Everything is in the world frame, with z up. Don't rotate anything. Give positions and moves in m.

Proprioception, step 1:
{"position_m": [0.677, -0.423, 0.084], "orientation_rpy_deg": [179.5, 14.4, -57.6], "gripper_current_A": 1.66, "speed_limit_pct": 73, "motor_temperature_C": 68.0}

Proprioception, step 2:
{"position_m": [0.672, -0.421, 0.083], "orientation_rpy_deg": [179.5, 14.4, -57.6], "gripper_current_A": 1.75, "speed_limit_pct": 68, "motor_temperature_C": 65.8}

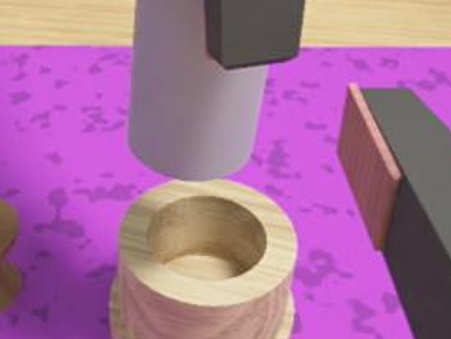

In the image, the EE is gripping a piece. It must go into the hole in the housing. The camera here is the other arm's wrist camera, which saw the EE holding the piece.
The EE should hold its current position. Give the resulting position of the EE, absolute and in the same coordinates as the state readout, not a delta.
[0.672, -0.421, 0.083]

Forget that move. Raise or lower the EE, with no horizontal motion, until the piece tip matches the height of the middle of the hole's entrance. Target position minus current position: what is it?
[0.000, 0.000, -0.026]

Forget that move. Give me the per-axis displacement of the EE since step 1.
[-0.005, 0.002, -0.001]
